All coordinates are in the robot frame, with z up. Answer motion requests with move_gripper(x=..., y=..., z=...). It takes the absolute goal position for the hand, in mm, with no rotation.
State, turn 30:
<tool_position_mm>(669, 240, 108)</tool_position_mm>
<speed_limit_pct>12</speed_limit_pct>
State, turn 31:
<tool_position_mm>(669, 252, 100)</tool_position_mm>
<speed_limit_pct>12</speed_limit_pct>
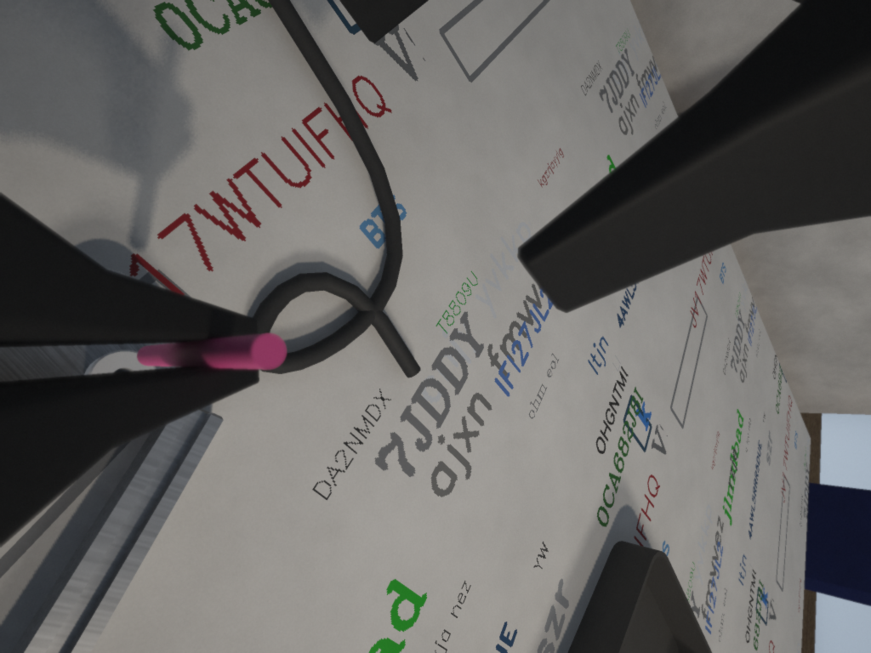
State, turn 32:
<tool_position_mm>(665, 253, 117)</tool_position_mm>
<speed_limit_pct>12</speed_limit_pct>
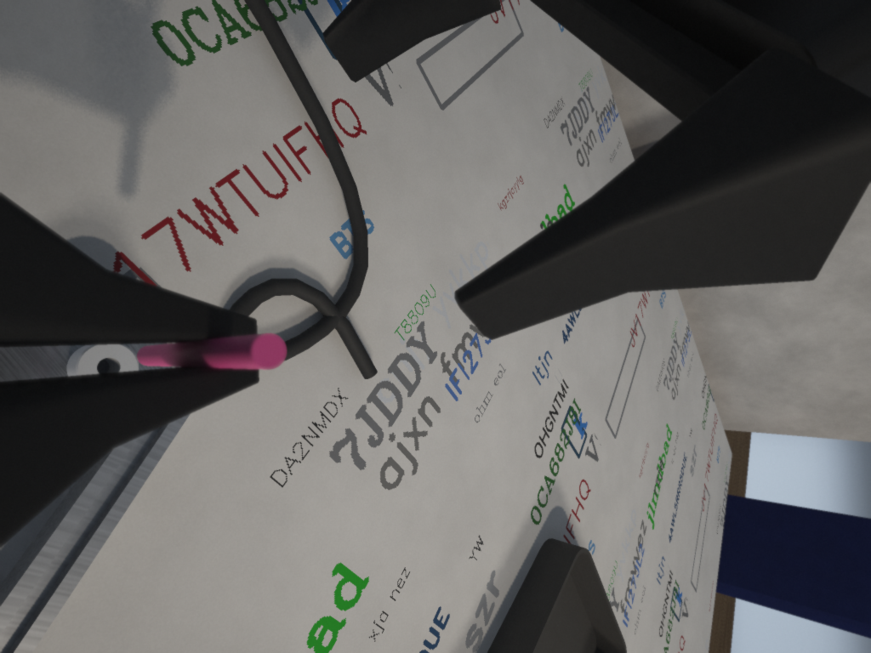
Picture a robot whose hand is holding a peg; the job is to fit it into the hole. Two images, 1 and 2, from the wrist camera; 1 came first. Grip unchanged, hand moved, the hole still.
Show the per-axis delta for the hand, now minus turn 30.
(-4, 13, 9)

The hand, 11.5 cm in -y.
move_gripper(x=665, y=138, z=117)
